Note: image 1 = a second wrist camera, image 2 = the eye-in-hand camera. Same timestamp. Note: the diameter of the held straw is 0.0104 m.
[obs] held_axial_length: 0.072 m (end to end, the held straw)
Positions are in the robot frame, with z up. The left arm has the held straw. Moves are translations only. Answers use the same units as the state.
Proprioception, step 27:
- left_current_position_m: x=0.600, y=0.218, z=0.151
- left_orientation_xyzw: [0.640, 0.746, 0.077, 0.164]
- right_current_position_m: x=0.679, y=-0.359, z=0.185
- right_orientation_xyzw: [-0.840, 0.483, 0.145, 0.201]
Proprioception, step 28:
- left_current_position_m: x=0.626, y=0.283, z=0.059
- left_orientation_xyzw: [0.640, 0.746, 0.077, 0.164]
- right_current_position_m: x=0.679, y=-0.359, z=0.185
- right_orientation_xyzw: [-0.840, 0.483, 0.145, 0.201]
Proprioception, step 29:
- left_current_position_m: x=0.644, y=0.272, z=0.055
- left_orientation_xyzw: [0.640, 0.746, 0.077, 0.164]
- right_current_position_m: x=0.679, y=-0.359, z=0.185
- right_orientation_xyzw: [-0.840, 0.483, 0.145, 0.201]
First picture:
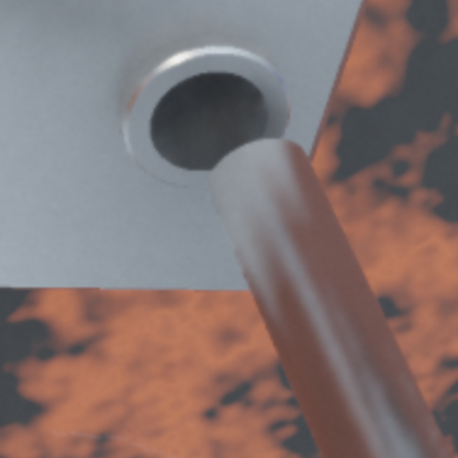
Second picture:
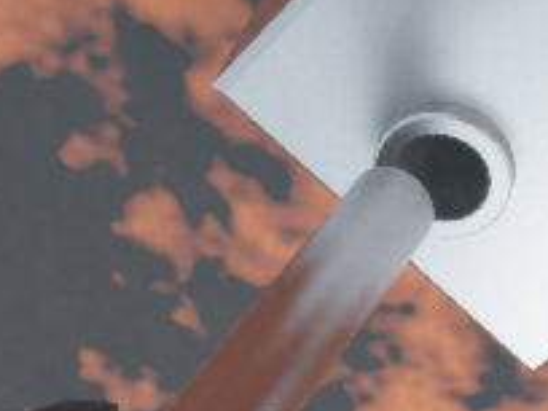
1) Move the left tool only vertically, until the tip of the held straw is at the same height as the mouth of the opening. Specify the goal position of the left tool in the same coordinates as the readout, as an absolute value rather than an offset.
x=0.644, y=0.272, z=0.050
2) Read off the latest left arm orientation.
[0.640, 0.746, 0.077, 0.164]
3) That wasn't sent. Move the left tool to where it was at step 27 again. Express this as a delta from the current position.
x=-0.044, y=-0.054, z=0.096
